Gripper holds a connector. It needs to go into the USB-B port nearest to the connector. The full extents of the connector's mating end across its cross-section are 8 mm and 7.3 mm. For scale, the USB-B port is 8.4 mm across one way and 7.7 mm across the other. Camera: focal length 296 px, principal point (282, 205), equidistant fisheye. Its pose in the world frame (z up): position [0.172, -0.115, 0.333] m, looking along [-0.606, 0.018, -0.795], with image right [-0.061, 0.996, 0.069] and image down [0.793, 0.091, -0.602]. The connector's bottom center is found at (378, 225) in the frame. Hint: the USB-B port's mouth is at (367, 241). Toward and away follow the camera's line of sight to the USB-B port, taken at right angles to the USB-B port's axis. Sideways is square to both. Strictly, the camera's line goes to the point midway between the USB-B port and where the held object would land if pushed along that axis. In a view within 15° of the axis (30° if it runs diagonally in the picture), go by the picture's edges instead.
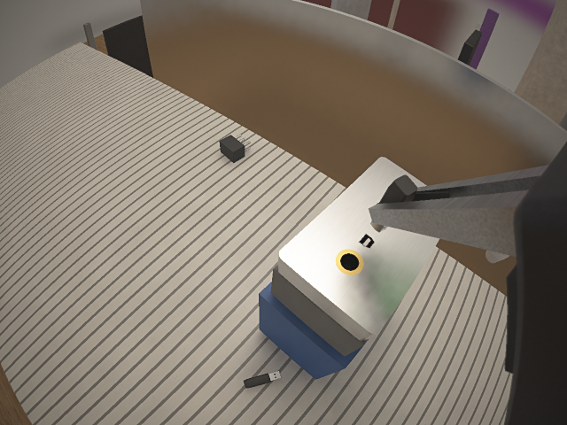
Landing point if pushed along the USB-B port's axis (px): (368, 243)
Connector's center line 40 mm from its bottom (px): (406, 184)
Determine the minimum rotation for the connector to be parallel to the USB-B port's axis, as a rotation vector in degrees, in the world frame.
[0, -5, 0]
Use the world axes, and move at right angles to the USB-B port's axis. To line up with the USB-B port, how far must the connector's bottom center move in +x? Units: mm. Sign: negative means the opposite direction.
-1.2
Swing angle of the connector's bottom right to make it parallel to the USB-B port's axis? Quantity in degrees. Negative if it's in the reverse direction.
3
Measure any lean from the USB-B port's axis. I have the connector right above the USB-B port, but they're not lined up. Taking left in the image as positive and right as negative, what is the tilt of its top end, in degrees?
-3°
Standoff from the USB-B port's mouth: 19.8 mm
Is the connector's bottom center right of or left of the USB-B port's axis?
Right
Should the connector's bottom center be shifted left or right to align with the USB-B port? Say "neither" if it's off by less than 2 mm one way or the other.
neither
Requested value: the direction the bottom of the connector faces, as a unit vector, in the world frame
[-0.09, 0.00, -1.00]
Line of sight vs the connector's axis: 35°
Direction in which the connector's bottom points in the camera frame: [-0.06, 0.53, 0.85]
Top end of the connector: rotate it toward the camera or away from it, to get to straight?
Away
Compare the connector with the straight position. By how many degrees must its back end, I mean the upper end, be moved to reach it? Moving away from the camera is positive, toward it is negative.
+5°
